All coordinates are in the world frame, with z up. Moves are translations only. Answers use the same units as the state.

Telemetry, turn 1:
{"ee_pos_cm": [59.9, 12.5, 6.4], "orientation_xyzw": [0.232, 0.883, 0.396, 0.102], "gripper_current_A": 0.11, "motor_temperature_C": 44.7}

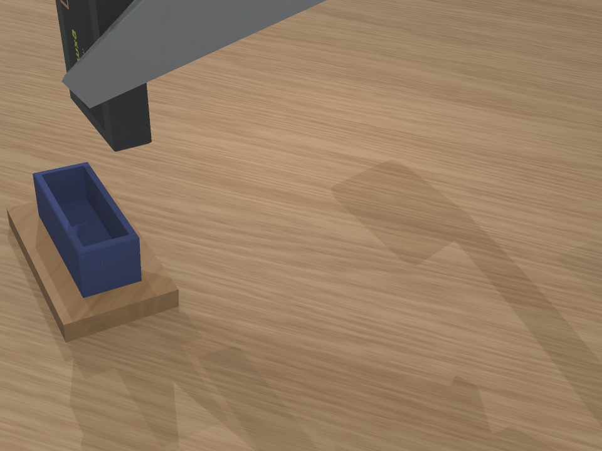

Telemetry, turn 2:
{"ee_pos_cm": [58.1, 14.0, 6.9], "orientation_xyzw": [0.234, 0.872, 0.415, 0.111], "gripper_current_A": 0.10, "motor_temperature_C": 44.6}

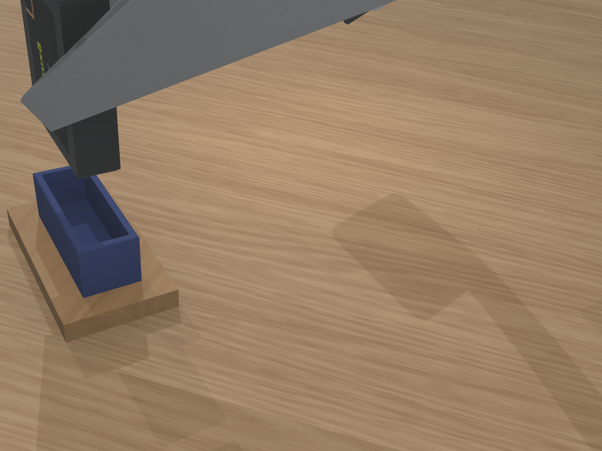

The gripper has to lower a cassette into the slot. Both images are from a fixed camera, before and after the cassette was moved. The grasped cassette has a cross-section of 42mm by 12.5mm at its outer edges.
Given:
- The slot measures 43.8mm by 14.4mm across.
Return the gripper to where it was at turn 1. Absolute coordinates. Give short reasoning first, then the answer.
Now at [58.1, 14.0, 6.9]
Move by [1.8, -1.5, -0.5]
x: 58.1 + 1.8 = 59.9
y: 14.0 - 1.5 = 12.5
z: 6.9 - 0.5 = 6.4
So: [59.9, 12.5, 6.4]
